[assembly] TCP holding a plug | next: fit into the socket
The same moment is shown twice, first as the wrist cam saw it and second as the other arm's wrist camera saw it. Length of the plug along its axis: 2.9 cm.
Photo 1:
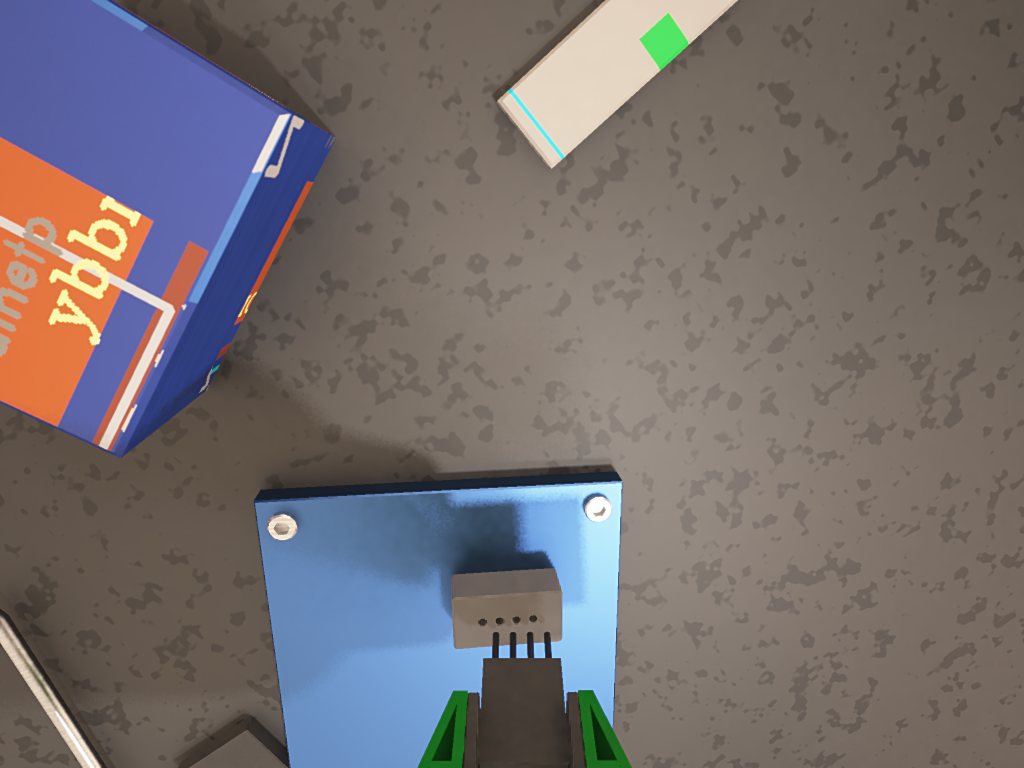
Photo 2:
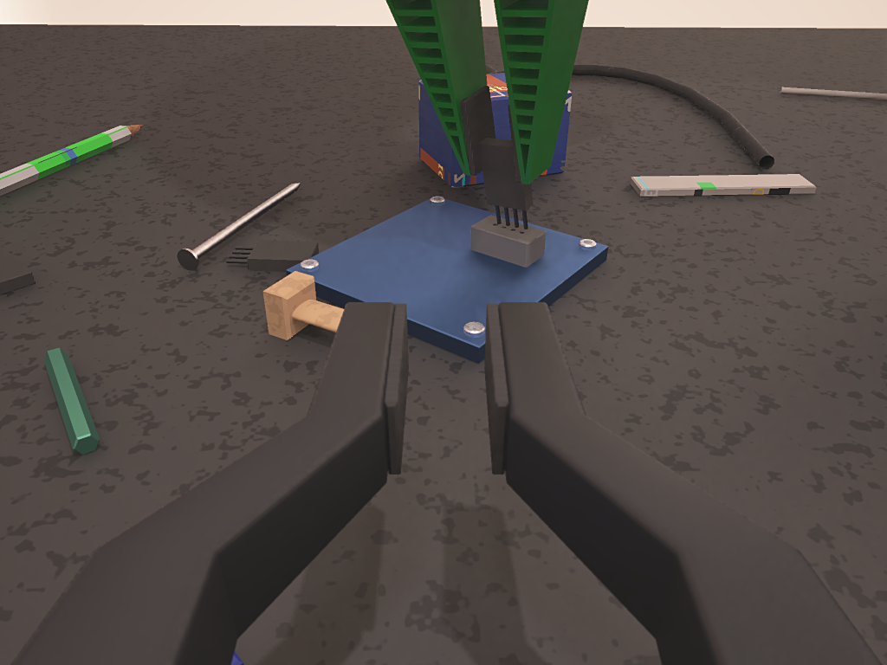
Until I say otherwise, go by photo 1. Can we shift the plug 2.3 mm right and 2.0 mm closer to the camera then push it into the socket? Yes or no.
No. That move goes the wrong way. Swing the plug's tail end 6.5 degrees right and 8.3 degrees closer to the camera, pivoting on its tip. Move the plug 2.3 mm left and 2.0 mm closer to the camera. Then slide it straight in.
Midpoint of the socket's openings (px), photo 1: (508, 621)
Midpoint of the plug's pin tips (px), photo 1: (521, 634)
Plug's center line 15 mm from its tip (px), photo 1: (522, 697)
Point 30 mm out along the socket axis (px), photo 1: (524, 735)
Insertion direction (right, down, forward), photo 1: [-0.09, -0.27, 0.96]
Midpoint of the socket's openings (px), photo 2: (508, 228)
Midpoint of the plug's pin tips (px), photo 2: (512, 225)
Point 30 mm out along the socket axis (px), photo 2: (513, 141)
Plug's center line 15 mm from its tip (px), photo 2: (507, 184)
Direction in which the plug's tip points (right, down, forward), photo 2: [0.16, 0.80, 0.58]
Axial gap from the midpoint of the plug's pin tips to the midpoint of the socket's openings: 2.2 mm
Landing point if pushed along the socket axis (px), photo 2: (512, 231)
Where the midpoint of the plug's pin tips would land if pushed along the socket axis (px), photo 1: (520, 627)
